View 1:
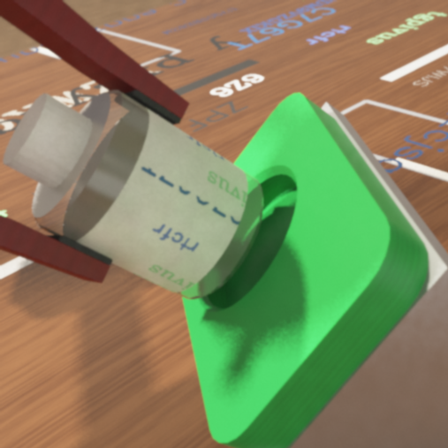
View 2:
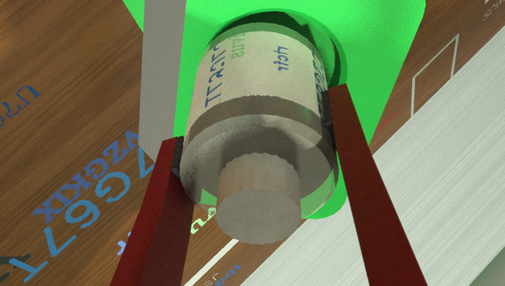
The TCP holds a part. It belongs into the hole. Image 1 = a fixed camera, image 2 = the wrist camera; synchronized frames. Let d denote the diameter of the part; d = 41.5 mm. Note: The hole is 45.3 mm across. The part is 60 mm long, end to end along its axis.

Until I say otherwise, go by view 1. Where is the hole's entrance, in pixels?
(244, 236)

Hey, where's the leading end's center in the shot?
(223, 239)

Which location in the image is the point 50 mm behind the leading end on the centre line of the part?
(63, 150)

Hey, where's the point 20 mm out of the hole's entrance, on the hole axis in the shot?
(186, 204)

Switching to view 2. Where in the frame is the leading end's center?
(260, 76)

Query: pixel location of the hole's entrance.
(273, 76)

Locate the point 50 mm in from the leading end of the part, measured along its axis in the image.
(258, 187)

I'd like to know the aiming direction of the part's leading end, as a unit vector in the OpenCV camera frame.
[0.02, -0.66, 0.75]

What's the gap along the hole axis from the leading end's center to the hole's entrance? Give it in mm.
4.0 mm

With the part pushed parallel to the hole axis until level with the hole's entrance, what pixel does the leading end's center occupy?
(261, 70)

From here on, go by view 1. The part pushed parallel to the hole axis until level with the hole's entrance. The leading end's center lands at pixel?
(234, 245)

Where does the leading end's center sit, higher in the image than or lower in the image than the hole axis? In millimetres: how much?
Lower, 3.8 mm

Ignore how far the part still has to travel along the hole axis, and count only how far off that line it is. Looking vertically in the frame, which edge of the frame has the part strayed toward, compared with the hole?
The bottom edge

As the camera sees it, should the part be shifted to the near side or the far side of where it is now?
the near side

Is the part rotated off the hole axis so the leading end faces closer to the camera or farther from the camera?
Farther

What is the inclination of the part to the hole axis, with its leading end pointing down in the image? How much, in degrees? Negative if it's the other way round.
0
